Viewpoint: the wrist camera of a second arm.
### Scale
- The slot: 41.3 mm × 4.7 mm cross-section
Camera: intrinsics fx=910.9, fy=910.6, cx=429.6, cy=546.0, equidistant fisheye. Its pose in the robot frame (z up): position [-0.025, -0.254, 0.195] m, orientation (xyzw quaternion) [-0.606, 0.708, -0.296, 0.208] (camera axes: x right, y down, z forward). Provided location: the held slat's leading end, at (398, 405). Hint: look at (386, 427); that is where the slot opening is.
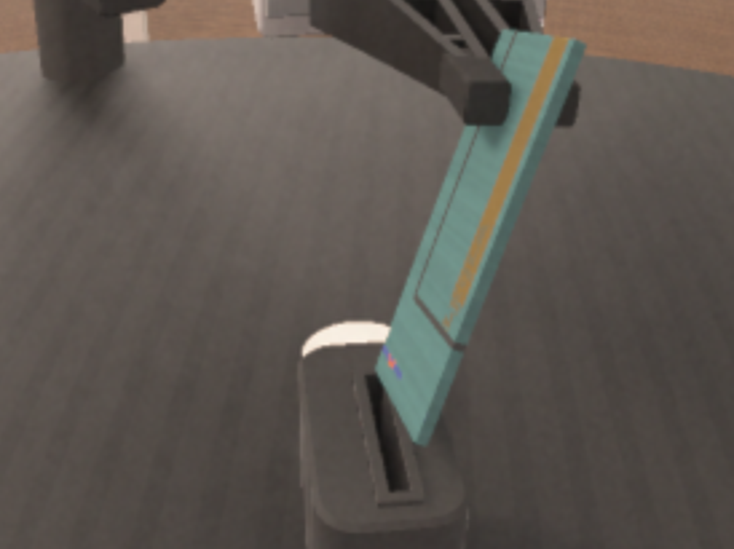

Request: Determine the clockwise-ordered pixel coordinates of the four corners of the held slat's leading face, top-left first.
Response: (374, 369), (385, 372), (426, 447), (414, 444)
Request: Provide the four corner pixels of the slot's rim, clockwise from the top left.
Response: (364, 373), (383, 372), (411, 489), (389, 491)
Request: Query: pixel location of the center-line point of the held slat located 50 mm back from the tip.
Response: (479, 191)
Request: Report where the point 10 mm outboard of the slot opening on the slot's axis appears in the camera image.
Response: (387, 393)
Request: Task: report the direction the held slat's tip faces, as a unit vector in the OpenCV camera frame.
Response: [-0.34, 0.82, 0.46]
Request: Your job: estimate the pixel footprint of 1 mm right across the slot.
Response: 4.4
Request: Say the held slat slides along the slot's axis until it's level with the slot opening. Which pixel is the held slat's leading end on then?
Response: (397, 432)
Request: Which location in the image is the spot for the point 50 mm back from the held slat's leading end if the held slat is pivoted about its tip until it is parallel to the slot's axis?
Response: (410, 199)
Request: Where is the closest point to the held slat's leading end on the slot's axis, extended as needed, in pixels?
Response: (387, 400)
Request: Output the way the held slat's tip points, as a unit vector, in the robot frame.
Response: [-0.25, 0.33, -0.91]
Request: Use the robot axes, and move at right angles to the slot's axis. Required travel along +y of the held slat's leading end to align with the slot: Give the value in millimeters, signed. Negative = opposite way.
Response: 2.2
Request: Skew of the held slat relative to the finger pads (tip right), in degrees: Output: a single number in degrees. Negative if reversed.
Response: -20
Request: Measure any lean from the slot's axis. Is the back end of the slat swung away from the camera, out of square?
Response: Yes
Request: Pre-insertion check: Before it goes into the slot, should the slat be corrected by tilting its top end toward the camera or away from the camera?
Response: Its top end should be tilted 18° toward the camera.
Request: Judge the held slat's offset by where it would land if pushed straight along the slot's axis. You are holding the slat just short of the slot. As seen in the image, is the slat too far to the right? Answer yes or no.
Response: Yes
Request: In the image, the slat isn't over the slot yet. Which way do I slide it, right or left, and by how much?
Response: Left, 2.6 mm
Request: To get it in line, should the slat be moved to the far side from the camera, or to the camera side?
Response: To the far side from the camera, 1.5 mm.
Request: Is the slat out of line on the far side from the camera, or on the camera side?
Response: On the camera side, 1.5 mm.
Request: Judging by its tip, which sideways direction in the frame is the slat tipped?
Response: Left
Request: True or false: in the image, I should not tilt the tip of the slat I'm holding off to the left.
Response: True
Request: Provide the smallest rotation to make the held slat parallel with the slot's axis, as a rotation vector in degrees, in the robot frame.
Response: [-20, -15, 0]
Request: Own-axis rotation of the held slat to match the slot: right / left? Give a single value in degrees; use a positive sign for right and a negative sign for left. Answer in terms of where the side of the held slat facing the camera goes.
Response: -2
